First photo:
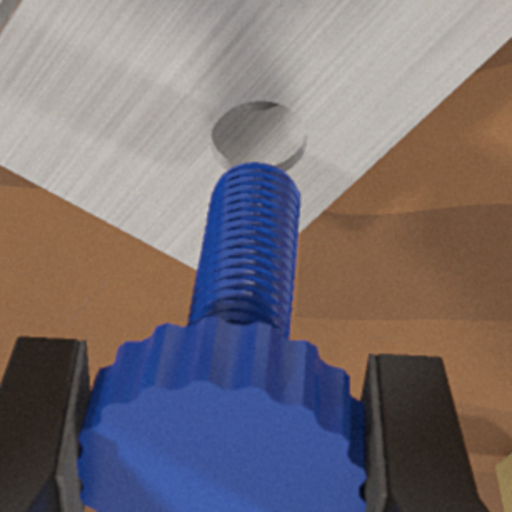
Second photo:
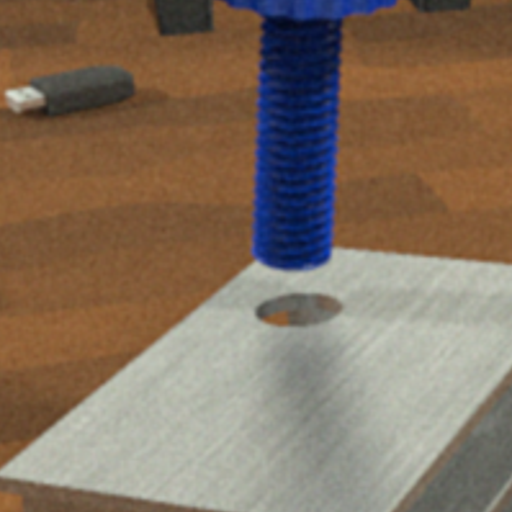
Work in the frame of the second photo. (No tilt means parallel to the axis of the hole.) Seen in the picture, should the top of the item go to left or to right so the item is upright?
left
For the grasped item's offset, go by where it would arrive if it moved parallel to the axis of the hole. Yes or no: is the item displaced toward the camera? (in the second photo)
No
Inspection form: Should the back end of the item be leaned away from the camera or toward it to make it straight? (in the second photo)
The back end should be leaned 5° away from the camera.
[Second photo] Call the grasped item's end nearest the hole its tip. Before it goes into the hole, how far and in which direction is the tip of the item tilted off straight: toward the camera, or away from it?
5° away from the camera
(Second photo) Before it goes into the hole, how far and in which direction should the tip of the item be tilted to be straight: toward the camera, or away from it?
5° toward the camera
